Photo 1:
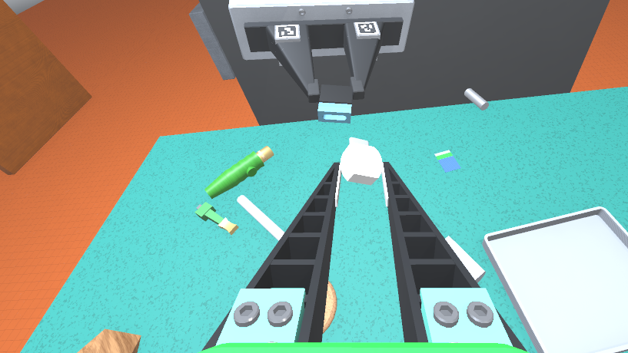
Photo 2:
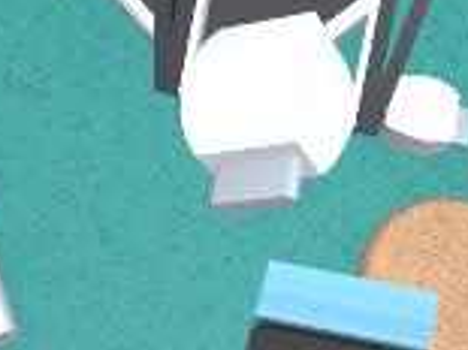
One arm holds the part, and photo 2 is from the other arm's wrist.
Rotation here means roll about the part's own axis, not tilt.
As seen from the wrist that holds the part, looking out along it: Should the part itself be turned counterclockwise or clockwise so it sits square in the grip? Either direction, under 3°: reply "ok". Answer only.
counterclockwise
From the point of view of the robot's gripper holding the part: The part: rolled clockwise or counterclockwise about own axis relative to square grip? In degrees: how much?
clockwise, 27.0°
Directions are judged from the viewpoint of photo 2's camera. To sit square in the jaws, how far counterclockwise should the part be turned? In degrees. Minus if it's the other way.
-27.0
